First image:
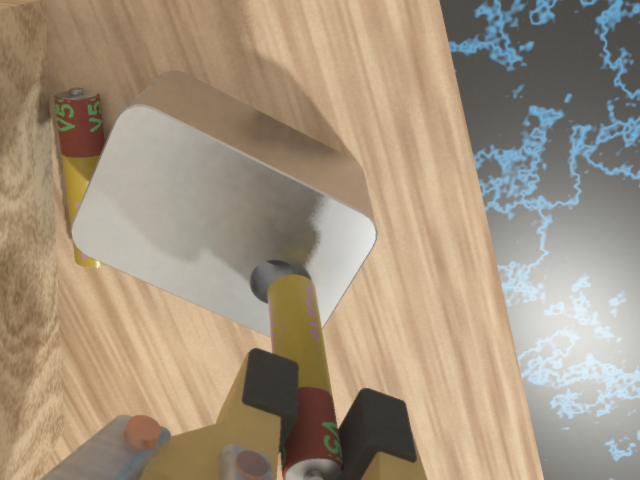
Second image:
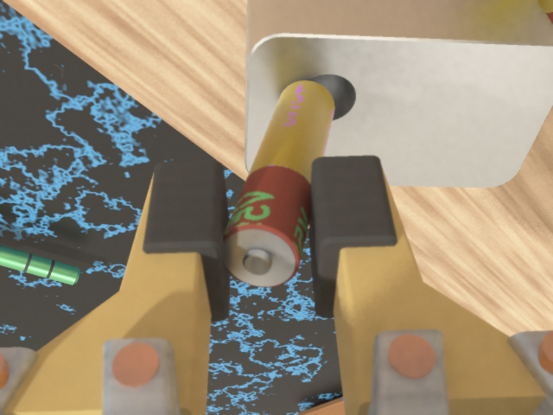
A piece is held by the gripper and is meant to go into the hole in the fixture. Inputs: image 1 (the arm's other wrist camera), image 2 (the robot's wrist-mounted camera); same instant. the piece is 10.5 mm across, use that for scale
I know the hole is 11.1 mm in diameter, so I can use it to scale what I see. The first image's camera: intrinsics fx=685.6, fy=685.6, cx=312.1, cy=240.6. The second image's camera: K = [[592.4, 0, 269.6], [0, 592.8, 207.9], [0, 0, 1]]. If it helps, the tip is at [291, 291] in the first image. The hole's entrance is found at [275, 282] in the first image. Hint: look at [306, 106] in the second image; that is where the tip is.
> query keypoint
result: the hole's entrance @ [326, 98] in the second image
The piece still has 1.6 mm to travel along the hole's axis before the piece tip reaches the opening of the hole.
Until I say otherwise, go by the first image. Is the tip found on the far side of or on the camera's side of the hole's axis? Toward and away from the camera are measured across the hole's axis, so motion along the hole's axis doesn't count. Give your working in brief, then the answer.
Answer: The first image: tip at [291, 291], hole at [275, 282]
The second image: tip at [306, 106], hole at [326, 98]
Let g be the gap along the axis, d the offset away from the first image's camera, and s the offset to the right in the first image
s ≈ 3.7 mm
In the first image it looks 1.4 mm out along the axis: 0.47 g + 0.88 d - 0.02 s = 1.4
In the second image it looks 0.7 mm out along the axis: 0.62 g - 0.77 d + 0.12 s = 0.7
Solving: g = 1.5 mm, d = 0.9 mm
So: far side
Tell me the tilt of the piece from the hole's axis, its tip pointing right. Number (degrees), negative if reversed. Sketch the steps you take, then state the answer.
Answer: Tip at [291, 291]
30 mm back along its center line: [305, 405]
If it were straight, that would be at [287, 371]
The difference has a component of 21.5 px right
At about 5.56 px/mm, that's 21.5 / 5.56 = 3.9 mm
Its rear end leans asin(3.9 / 30) = 7° that way, so its tip points left
So: -7
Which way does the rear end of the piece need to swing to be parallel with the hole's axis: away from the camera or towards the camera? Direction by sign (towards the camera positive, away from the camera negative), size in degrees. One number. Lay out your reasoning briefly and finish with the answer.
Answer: Tip at [291, 291]
30 mm back along its center line: [305, 405]
If it were straight, that would be at [287, 371]
The difference has a component of 37.0 px away from the camera
At about 4.59 px/mm, that's 37.0 / 4.59 = 8.1 mm
Its rear end leans asin(8.1 / 30) = 16° that way, so its tip points towards the camera
So: 16
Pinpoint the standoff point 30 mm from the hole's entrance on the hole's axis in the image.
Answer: [267, 361]
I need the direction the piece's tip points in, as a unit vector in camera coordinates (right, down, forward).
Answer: [-0.11, -0.64, 0.76]
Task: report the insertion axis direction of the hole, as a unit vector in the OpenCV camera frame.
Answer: [0.00, -0.41, 0.91]
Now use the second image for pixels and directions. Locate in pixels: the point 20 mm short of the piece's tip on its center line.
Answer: [289, 161]
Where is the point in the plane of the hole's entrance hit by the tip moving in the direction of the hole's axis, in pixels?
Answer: [306, 100]
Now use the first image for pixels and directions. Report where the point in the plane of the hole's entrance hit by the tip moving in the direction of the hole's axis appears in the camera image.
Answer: [291, 287]
